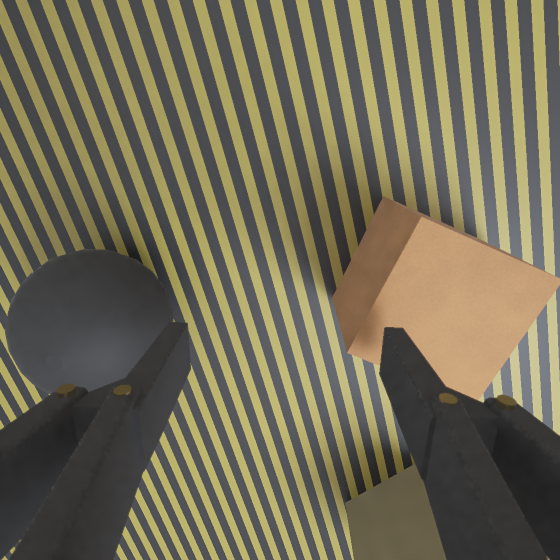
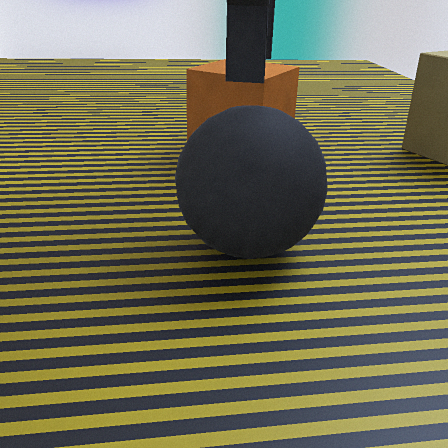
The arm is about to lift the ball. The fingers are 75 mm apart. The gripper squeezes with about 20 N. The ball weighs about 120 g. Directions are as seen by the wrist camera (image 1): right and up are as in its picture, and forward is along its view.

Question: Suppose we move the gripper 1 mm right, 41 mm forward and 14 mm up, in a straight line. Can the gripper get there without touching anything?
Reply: No

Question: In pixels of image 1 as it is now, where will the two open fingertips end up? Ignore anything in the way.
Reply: [210, 304] and [362, 307]
